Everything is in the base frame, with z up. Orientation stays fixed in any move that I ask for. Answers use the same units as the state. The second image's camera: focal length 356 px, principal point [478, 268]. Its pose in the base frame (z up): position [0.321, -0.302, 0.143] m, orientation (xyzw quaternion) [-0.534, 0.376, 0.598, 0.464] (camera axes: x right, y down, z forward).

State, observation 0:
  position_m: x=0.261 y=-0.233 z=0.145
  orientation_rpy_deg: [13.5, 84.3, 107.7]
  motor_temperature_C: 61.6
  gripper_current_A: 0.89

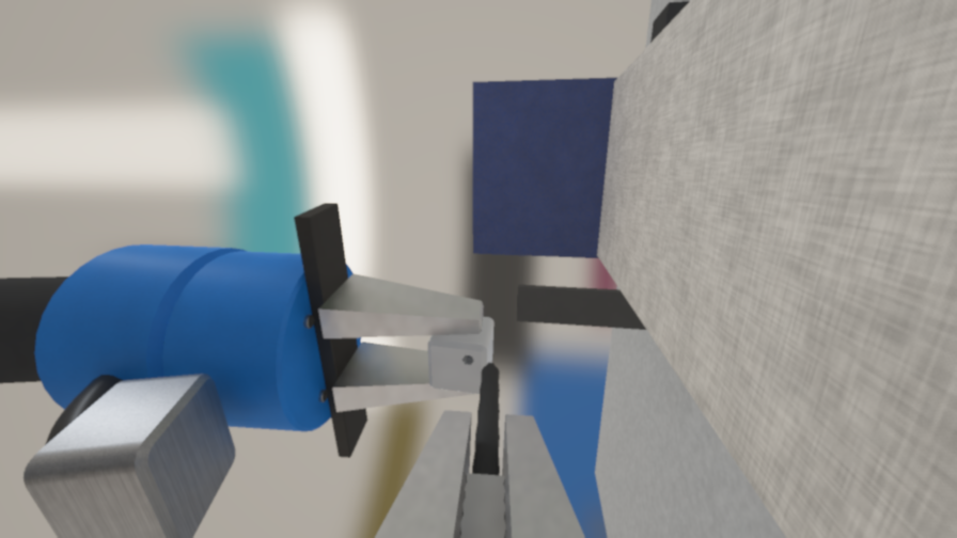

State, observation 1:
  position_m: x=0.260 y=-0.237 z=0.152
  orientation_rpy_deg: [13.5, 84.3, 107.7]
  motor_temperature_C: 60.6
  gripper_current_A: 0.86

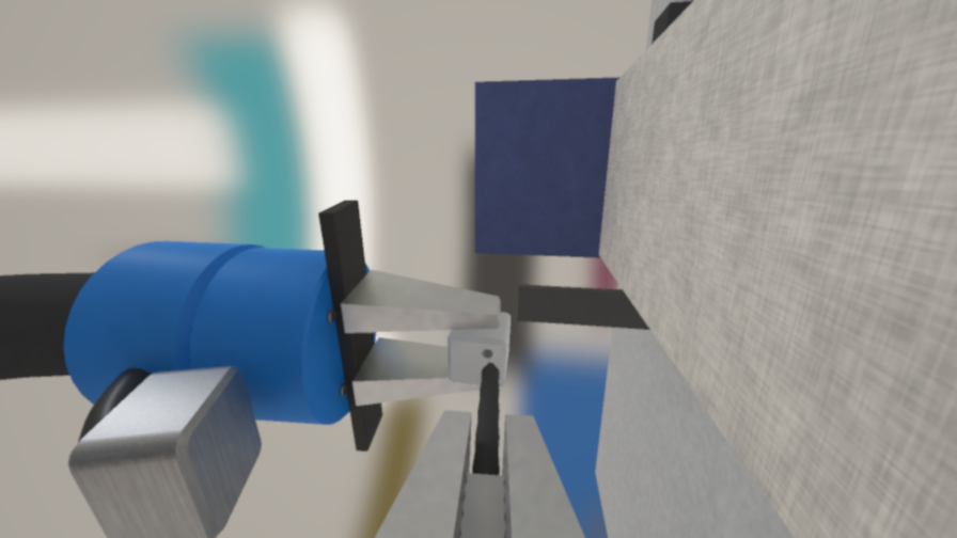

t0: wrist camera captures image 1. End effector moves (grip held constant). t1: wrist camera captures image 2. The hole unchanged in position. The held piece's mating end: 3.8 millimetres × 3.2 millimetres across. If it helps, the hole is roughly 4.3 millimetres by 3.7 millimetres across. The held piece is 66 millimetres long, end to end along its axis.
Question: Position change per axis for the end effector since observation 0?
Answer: x=-0.001 y=-0.004 z=0.007
